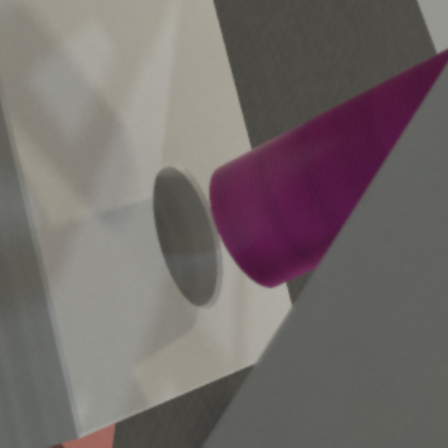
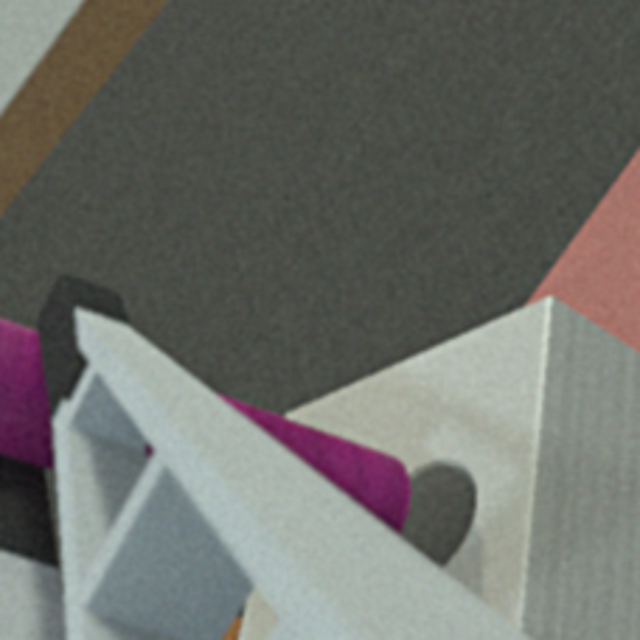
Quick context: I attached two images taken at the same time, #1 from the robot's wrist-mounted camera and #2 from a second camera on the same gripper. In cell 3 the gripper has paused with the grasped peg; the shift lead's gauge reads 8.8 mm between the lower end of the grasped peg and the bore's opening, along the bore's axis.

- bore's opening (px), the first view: (189, 234)
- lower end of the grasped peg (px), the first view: (249, 225)
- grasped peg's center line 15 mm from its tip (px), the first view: (358, 171)
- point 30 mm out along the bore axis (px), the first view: (425, 164)
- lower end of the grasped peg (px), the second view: (372, 512)
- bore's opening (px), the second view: (421, 521)
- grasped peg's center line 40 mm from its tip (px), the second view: (81, 413)
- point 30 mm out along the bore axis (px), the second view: (238, 414)
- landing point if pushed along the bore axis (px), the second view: (425, 542)
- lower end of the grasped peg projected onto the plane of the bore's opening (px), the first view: (180, 246)
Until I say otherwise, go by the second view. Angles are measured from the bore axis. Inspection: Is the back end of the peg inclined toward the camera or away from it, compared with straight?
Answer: The back end is inclined 3° away from the camera.
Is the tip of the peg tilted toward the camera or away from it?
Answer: toward
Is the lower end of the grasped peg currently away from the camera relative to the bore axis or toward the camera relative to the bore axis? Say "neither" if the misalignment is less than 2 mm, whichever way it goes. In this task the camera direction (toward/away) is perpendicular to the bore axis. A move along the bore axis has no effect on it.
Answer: toward
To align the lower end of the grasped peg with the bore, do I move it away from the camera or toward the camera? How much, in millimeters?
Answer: away, 3.0 mm
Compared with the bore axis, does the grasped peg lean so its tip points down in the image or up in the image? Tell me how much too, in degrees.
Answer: up, 11°
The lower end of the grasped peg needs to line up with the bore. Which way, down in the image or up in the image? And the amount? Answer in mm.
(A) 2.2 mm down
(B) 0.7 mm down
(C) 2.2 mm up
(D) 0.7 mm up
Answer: C
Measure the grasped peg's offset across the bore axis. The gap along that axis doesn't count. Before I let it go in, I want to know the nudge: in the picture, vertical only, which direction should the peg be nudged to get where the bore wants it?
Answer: Up
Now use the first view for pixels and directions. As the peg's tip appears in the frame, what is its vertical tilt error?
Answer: Tip tilted down
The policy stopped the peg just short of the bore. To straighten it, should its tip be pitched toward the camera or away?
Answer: Its tip should be pitched toward the camera.
